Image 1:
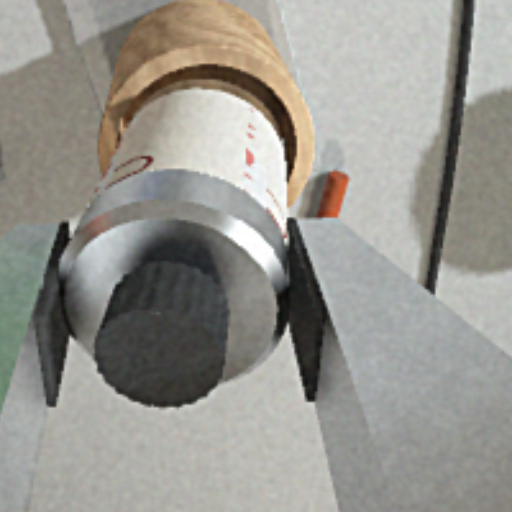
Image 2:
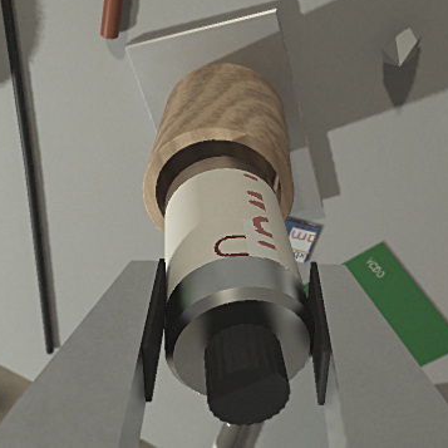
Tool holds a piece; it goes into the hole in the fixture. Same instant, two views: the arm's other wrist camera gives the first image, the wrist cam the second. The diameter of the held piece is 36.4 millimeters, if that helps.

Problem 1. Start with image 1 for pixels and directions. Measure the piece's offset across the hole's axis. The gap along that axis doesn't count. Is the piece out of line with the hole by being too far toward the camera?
Yes
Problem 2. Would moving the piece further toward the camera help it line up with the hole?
No
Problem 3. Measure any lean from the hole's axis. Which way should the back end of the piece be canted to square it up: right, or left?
It should be canted right.
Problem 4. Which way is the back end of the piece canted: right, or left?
It's canted left.
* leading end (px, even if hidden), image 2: (220, 200)
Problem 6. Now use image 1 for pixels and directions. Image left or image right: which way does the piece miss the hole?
Image left
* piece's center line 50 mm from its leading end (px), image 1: (178, 268)
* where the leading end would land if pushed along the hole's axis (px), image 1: (203, 148)
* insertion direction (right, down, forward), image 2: [0.01, -0.43, 0.90]
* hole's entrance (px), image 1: (206, 151)
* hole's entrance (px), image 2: (218, 194)
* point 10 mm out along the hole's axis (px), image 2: (217, 212)
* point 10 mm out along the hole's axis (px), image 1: (209, 169)
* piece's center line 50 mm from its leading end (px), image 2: (236, 313)
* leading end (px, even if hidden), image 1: (204, 152)
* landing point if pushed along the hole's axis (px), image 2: (220, 197)
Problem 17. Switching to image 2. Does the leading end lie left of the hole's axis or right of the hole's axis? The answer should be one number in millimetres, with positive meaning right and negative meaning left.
1
